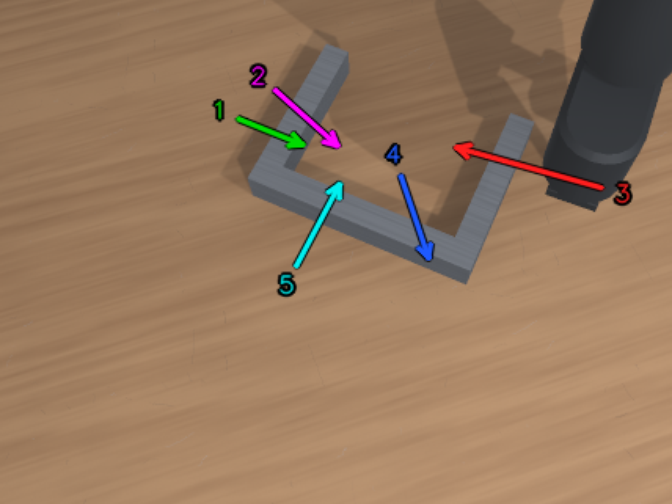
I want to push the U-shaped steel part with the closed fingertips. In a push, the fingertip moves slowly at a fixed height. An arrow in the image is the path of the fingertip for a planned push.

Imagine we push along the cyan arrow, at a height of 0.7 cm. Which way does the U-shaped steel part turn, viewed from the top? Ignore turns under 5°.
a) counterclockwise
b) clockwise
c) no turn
b
